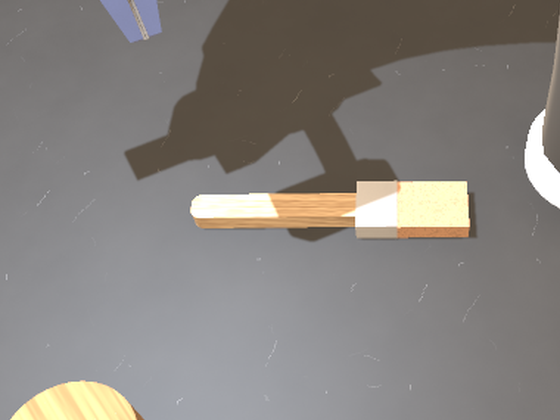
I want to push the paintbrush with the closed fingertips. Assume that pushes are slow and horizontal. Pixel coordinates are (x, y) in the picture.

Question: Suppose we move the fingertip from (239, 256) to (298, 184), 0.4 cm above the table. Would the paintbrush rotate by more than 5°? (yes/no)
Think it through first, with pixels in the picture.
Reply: In the picture, it goes mostly up.
The center of mass is at (350, 209).
The push's line passes left of the center of mass.
Pushing up, left of the center of mass, turns it clockwise.
Answer: yes
